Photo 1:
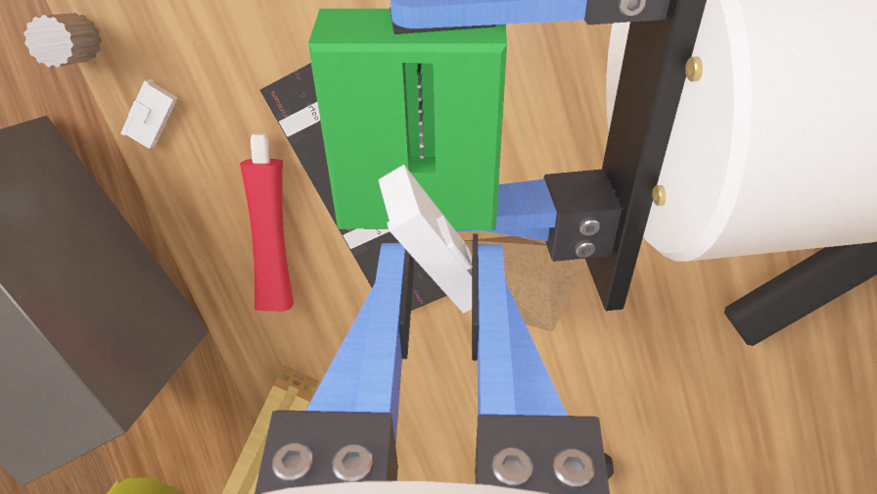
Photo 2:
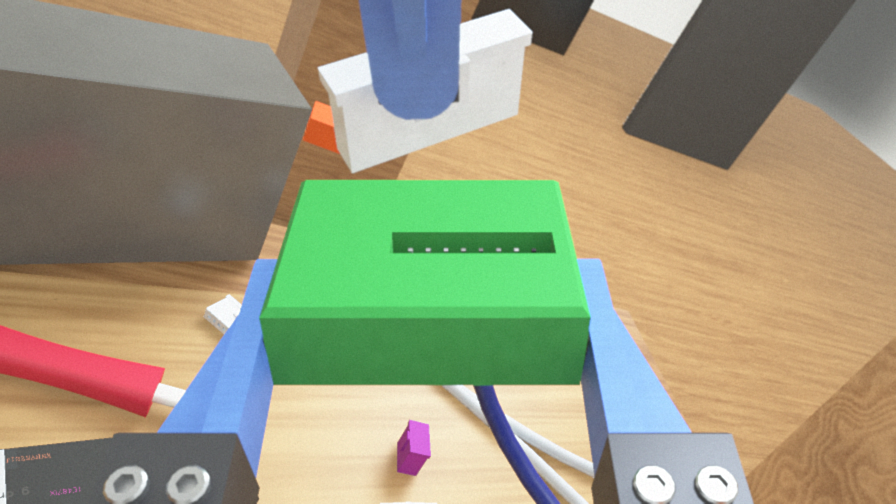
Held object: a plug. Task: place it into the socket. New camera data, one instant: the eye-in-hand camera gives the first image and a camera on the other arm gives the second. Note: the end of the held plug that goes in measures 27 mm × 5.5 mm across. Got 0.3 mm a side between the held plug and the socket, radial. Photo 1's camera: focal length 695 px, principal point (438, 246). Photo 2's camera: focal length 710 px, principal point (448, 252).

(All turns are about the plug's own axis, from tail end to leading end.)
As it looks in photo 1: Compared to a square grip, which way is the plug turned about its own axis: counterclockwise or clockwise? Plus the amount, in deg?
27 degrees counterclockwise
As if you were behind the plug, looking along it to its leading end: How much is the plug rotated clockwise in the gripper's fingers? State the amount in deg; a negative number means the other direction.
-27
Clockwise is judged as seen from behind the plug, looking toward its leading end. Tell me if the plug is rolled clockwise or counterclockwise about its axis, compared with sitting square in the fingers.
Counterclockwise
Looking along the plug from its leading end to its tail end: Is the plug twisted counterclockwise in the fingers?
No
